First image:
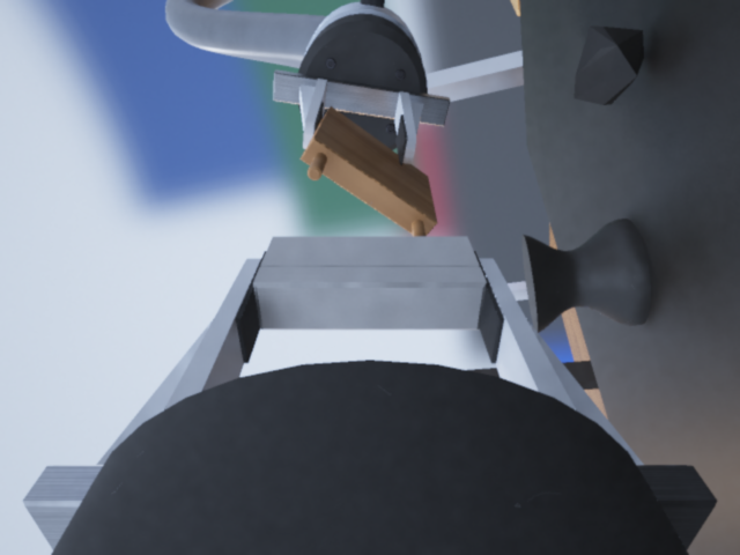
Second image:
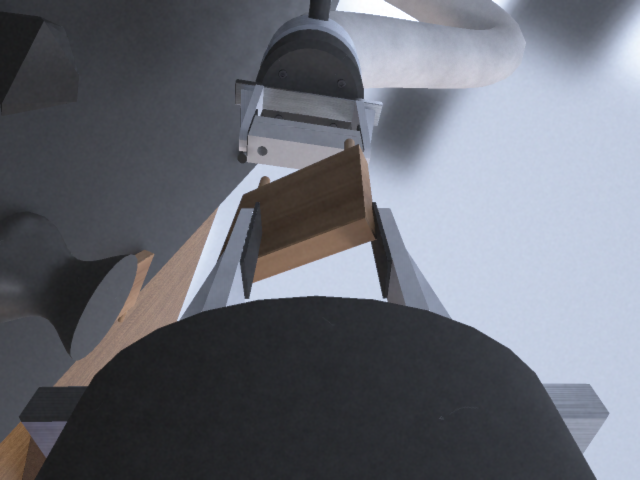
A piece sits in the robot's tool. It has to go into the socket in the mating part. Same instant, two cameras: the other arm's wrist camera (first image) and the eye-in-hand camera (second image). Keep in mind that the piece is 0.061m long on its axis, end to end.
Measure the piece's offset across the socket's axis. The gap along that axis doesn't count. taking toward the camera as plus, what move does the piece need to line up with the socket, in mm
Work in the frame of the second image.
-6.5 mm
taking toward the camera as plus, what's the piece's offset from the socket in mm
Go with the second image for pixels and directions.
+6.5 mm
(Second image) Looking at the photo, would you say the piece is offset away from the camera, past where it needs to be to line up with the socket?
No
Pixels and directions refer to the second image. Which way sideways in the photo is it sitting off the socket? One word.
right
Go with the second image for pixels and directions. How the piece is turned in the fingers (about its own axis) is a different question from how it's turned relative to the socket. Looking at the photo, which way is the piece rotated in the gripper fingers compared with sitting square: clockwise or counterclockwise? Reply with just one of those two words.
counterclockwise
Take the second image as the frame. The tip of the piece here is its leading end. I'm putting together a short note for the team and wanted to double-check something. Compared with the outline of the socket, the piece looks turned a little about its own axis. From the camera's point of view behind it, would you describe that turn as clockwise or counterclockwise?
Counterclockwise
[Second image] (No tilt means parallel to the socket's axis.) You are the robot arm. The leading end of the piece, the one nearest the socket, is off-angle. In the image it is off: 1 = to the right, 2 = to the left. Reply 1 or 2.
1
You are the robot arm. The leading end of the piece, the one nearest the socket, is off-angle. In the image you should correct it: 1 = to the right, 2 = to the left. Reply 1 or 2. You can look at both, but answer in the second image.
2
